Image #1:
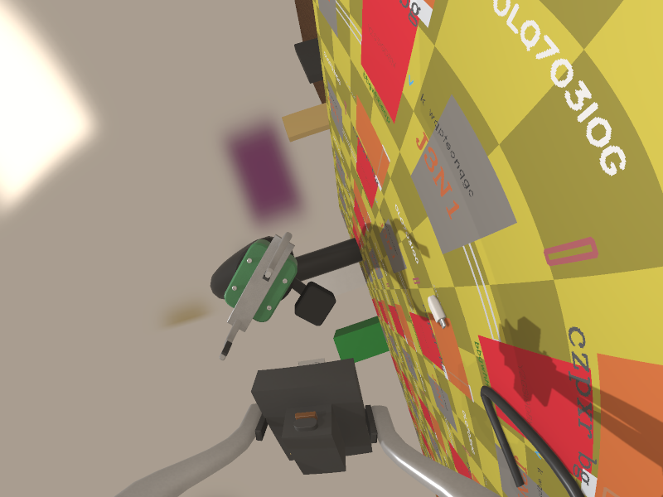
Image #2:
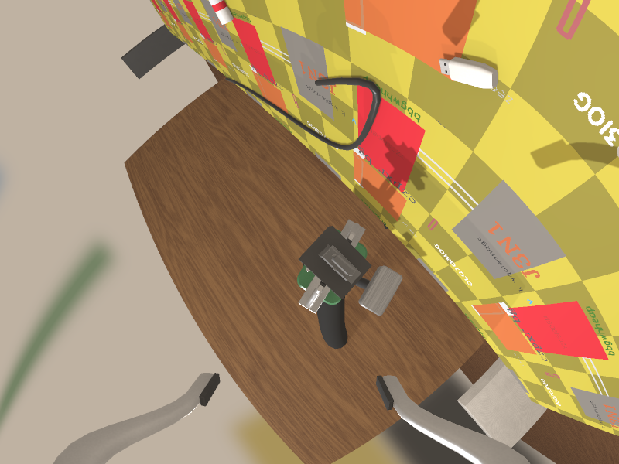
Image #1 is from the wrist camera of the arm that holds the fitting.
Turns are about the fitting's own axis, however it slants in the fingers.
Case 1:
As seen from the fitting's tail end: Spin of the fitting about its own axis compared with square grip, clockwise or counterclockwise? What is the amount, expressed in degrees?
Counterclockwise, 12°
